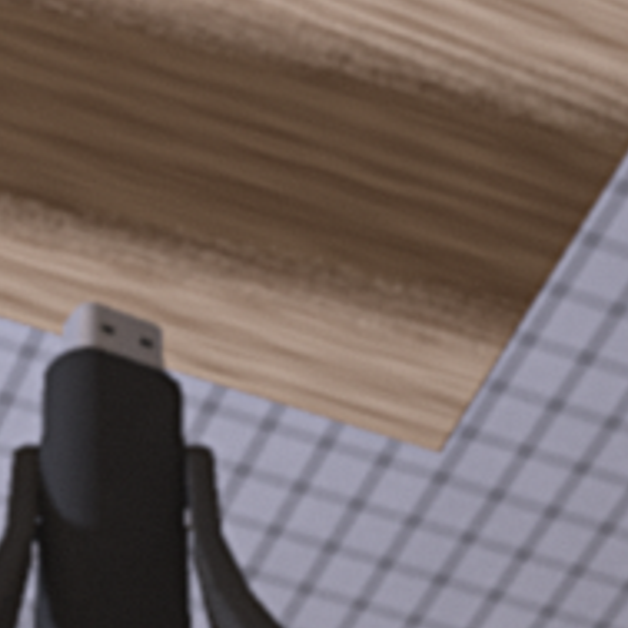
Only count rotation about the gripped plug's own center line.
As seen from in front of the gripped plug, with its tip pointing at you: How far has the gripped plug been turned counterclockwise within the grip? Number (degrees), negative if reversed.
28
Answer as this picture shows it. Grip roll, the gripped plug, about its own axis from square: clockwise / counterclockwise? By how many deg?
28° clockwise
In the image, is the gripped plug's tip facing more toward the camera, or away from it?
away
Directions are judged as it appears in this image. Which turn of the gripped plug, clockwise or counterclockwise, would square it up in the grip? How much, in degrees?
28° counterclockwise
